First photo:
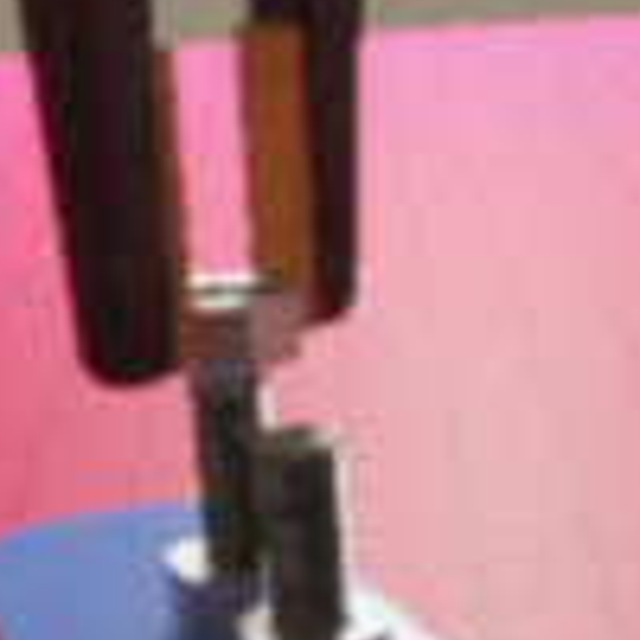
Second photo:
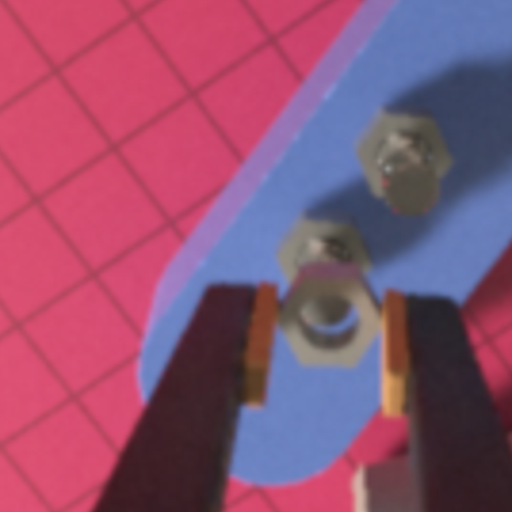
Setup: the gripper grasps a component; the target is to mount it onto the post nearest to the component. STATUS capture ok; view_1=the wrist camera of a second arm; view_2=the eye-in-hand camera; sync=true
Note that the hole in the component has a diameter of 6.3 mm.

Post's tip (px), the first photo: (225, 379)
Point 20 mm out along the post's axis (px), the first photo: (200, 91)
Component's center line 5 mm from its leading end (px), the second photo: (329, 322)
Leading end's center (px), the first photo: (224, 362)
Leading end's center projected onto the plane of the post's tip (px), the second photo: (330, 299)
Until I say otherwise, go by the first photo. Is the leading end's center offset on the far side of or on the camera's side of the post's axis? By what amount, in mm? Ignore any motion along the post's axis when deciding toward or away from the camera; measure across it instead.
0.6 mm to the camera's side
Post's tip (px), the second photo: (326, 303)
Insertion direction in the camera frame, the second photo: [-0.01, -0.21, 0.98]
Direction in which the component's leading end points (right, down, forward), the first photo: [0.05, 0.94, 0.33]
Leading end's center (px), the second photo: (330, 304)
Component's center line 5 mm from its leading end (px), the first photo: (219, 291)
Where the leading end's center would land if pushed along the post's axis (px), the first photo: (225, 381)
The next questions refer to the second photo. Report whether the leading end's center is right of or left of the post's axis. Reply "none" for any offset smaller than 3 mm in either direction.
none
